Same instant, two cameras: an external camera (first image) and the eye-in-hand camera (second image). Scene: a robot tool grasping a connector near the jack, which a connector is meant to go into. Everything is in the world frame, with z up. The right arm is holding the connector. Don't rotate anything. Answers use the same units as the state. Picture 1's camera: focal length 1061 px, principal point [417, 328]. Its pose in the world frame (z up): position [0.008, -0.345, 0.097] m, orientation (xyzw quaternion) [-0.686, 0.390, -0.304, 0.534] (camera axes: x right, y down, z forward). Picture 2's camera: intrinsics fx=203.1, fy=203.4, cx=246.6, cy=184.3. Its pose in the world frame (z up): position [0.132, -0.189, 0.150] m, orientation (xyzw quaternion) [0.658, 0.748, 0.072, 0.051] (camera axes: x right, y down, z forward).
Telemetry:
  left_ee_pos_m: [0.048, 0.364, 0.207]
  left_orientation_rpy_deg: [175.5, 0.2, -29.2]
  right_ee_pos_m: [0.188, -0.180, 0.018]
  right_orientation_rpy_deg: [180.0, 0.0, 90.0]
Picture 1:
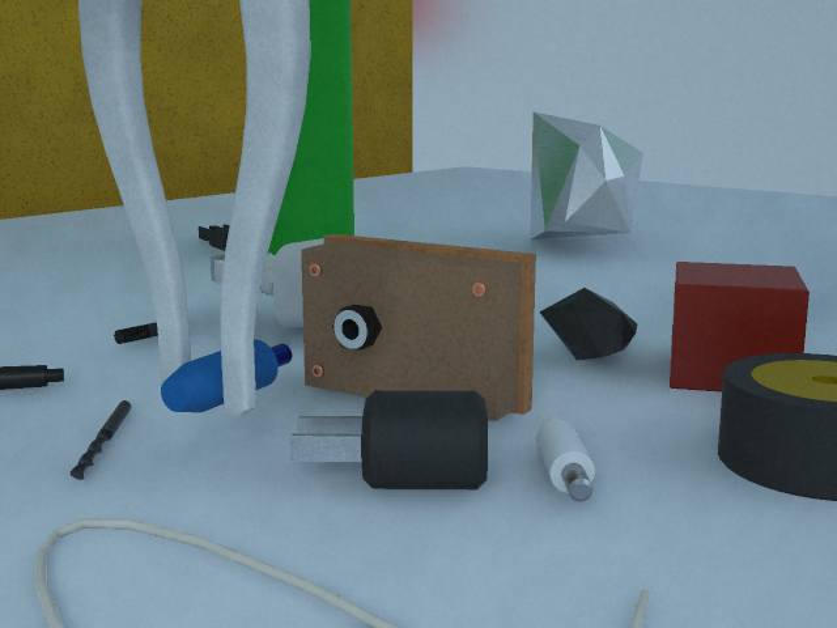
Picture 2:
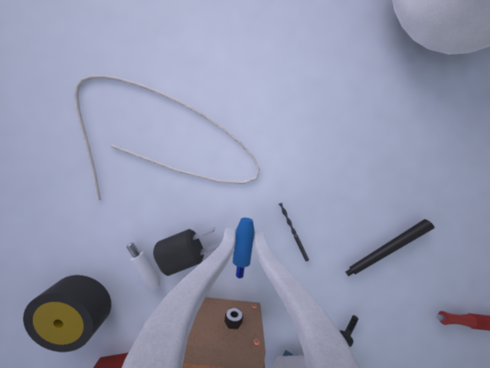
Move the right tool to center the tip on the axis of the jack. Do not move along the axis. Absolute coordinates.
[0.188, -0.180, 0.018]

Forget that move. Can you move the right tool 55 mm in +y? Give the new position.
[0.188, -0.125, 0.018]
